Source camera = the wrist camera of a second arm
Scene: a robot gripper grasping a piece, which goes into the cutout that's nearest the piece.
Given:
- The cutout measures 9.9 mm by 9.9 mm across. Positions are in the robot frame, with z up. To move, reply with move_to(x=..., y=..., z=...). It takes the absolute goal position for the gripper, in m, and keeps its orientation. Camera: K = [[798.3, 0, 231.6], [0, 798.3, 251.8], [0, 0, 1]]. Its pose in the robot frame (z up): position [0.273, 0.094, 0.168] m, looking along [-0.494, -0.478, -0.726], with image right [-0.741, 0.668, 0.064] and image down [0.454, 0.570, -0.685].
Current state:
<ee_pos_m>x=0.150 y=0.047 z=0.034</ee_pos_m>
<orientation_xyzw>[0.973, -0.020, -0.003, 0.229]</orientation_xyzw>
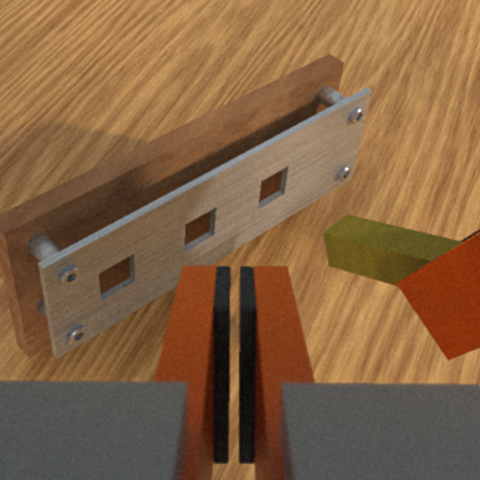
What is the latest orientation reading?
[0.973, -0.020, -0.003, 0.229]
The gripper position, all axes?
x=0.150 y=0.047 z=0.034
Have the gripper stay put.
move_to(x=0.150, y=0.047, z=0.034)
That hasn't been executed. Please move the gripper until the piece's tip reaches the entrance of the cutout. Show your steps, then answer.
Now at x=0.150 y=0.047 z=0.034
Move by x=-0.001 y=-0.024 z=0.000
x: 0.150 - 0.001 = 0.149
y: 0.047 - 0.024 = 0.023
z: 0.034 + 0.000 = 0.034
So: move_to(x=0.149, y=0.023, z=0.034)
